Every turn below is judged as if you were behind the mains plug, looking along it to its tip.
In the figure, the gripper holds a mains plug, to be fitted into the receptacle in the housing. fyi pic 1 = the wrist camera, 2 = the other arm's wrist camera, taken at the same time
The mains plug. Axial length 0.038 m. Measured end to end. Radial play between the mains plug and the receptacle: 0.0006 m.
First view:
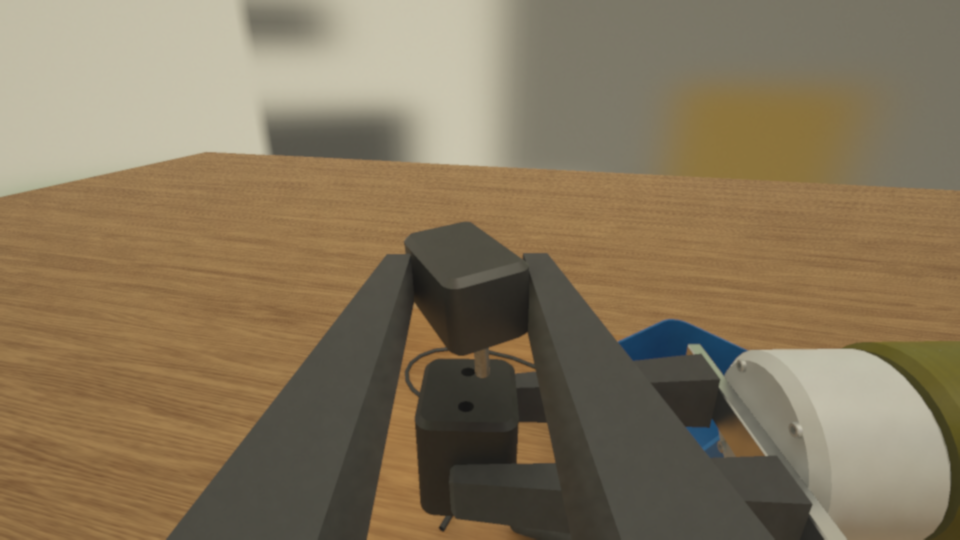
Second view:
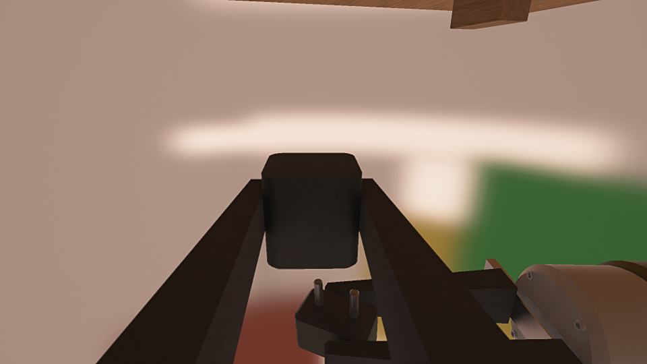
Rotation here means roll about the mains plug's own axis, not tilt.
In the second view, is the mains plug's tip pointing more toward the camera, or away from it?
toward
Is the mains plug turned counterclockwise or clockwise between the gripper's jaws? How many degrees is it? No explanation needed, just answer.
counterclockwise, 24 degrees
